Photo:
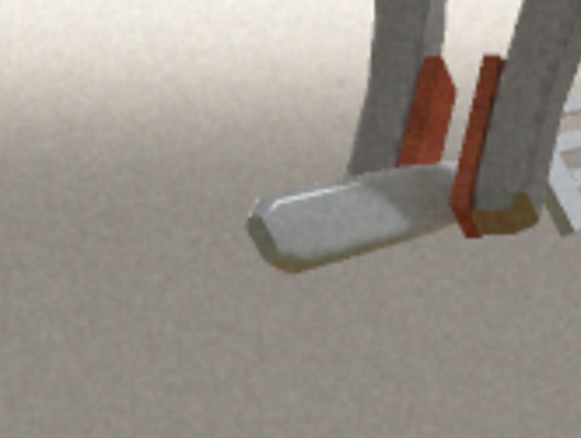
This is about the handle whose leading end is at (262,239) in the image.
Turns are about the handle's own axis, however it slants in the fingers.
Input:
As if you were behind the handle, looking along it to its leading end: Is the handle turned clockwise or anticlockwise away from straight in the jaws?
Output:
clockwise
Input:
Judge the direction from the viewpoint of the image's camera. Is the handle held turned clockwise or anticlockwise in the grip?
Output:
anticlockwise
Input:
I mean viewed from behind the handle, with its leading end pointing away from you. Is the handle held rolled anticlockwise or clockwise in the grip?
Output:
clockwise
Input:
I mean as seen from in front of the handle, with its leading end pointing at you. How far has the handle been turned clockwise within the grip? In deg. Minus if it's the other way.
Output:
-27.8
